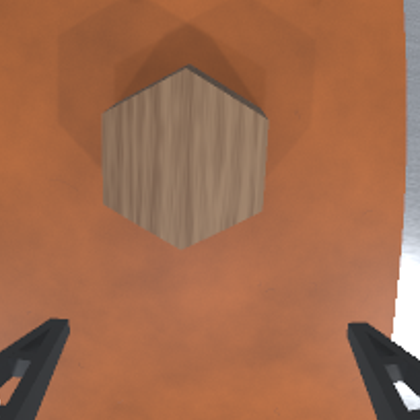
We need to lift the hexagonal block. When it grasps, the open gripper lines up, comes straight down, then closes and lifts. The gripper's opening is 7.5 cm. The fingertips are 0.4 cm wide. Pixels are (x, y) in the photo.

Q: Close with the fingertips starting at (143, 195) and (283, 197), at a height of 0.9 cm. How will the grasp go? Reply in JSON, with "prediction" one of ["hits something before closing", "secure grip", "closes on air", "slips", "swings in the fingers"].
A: {"prediction": "hits something before closing"}
